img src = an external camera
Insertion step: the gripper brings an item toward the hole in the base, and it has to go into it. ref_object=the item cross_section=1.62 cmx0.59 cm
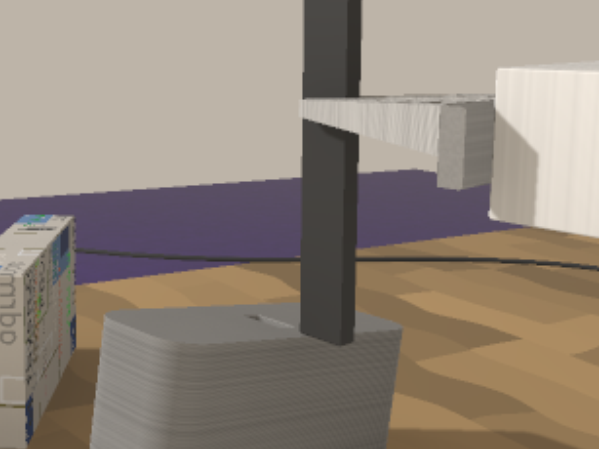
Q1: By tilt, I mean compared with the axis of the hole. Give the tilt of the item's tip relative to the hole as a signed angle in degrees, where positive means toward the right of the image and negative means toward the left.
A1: +7°
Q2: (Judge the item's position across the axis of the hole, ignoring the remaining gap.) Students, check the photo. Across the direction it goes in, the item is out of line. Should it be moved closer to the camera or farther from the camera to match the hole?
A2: Farther
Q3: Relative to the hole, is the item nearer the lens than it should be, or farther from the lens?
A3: Nearer
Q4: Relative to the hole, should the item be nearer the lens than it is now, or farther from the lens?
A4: Farther
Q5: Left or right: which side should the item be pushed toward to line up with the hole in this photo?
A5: left
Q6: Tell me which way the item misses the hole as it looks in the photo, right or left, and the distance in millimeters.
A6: Right, 17.8 millimeters
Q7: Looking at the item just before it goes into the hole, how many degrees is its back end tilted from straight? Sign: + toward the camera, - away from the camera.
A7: +7°
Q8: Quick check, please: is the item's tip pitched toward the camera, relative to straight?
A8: No
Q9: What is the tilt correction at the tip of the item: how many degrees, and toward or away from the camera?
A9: 7° toward the camera
